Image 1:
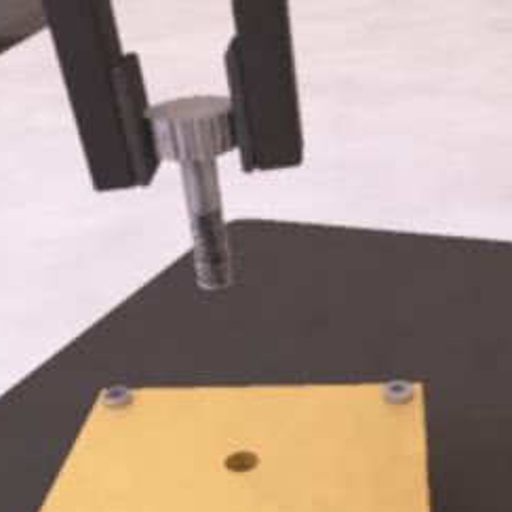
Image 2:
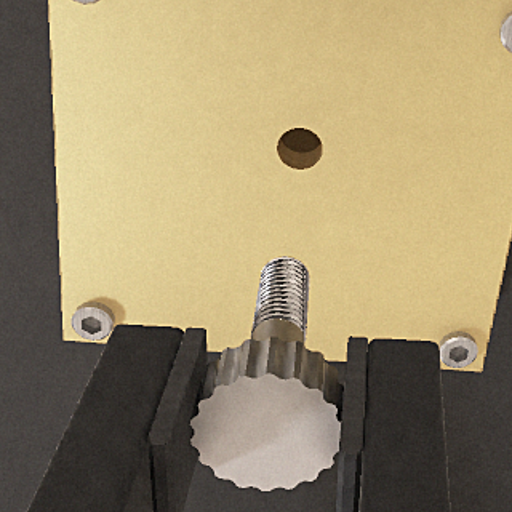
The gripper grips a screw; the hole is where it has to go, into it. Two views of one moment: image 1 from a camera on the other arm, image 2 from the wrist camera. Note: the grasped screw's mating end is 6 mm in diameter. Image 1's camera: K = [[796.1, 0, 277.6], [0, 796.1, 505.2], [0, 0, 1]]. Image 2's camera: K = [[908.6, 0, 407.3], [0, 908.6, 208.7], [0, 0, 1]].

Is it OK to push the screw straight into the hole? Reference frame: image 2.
Yes. It's lined up and straight, so push it straight in.
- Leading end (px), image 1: [215, 282]
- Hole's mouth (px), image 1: [241, 461]
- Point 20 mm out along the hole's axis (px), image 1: [229, 375]
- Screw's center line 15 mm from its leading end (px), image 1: [202, 193]
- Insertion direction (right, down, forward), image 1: [0.09, 0.76, 0.64]
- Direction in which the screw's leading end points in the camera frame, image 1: [0.09, 0.76, 0.64]
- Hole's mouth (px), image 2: [299, 148]
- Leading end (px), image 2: [285, 276]
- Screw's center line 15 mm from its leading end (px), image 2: [276, 352]
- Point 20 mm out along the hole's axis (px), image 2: [293, 208]
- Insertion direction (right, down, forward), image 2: [-0.06, -0.47, 0.88]
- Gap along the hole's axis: 38 mm
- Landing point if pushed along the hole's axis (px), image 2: [300, 146]
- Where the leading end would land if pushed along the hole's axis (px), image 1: [242, 460]
